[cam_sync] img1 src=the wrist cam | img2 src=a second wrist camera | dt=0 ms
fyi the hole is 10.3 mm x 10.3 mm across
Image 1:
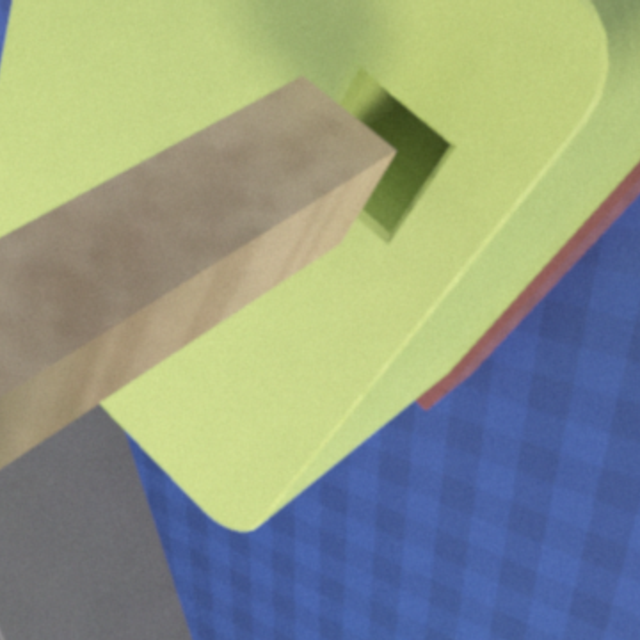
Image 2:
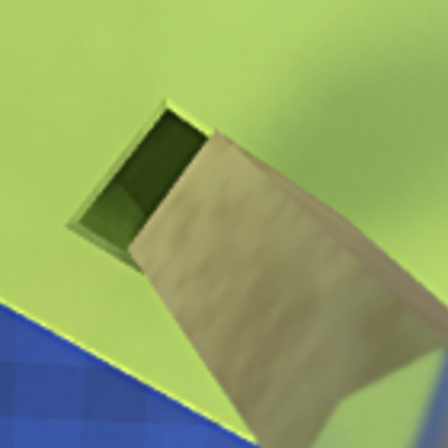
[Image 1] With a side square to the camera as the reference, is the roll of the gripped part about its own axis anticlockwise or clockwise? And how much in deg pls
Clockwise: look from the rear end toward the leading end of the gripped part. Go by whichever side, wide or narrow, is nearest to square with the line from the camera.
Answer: Anticlockwise, 27°

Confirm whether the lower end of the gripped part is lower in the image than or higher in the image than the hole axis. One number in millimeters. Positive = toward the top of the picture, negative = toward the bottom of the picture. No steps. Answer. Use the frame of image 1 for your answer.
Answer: 1.7

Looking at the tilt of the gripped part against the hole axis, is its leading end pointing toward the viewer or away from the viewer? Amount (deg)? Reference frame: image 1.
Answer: 0°

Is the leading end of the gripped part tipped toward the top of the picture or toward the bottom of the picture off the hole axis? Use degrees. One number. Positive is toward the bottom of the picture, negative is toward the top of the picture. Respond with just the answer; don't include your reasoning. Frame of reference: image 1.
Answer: 0

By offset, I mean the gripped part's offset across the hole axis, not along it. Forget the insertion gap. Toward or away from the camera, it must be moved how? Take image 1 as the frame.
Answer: Away from the camera

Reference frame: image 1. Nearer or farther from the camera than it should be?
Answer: nearer
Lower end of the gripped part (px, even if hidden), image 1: (326, 159)
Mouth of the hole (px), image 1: (371, 156)
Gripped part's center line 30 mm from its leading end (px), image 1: (70, 313)
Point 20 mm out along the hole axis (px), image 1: (221, 248)
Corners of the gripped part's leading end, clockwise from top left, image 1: (309, 82), (392, 149), (343, 232), (268, 168)
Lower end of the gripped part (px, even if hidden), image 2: (238, 230)
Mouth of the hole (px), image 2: (192, 212)
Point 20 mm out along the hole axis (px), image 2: (255, 286)
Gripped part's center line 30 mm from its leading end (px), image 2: (356, 360)
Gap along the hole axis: 6.0 mm
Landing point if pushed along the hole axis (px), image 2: (220, 211)
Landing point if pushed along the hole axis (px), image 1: (369, 134)

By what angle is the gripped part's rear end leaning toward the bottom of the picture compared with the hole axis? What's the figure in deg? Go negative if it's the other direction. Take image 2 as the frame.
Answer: 0
